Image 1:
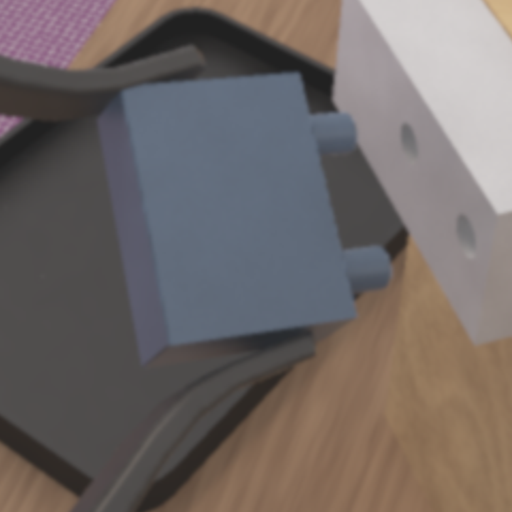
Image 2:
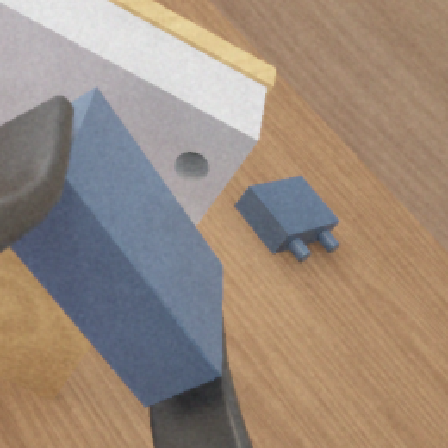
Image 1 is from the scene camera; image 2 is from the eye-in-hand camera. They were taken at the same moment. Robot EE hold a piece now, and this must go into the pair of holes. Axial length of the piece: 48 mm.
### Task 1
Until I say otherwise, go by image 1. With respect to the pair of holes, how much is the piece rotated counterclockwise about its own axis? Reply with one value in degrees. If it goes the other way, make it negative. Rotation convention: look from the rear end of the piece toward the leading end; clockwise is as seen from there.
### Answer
-29
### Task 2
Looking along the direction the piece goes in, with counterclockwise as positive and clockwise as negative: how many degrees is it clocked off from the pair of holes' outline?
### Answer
-29°
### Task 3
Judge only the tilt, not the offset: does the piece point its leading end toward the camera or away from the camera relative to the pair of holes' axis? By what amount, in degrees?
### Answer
Away, 8 deg
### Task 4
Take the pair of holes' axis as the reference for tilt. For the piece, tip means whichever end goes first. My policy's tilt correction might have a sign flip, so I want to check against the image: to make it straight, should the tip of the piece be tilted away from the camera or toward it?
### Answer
The tip should be tilted toward the camera.
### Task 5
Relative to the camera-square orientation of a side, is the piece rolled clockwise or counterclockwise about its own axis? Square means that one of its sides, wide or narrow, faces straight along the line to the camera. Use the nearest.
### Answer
Counterclockwise
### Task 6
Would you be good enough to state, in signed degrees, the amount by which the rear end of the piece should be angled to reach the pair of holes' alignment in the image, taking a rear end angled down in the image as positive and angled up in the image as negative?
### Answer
+5°
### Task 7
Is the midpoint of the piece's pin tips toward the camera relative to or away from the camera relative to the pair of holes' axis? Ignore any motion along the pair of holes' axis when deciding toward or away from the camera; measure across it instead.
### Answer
Toward
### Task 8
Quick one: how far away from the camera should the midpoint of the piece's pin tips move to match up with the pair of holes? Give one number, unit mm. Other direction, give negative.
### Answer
2.4
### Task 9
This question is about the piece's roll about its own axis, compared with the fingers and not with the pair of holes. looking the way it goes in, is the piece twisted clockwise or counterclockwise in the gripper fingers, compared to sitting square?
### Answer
counterclockwise
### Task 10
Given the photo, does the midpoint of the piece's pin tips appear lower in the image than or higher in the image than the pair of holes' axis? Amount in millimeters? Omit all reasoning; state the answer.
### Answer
Higher, 1.0 mm
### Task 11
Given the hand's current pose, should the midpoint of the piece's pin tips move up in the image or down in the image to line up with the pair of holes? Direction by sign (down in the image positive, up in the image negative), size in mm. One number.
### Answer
1.0
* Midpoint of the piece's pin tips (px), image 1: [365, 198]
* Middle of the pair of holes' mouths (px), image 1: [436, 188]
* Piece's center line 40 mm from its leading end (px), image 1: [172, 221]
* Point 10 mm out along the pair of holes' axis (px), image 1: [390, 198]
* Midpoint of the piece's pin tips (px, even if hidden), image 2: [136, 172]
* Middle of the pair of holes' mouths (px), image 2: [141, 140]
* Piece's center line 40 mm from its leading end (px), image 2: [113, 274]
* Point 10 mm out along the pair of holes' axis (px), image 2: [133, 164]
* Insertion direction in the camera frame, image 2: [0.21, -0.63, 0.75]
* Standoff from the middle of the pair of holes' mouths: 15.9 mm
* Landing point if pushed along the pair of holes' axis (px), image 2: [149, 135]
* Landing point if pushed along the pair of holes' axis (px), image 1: [439, 182]
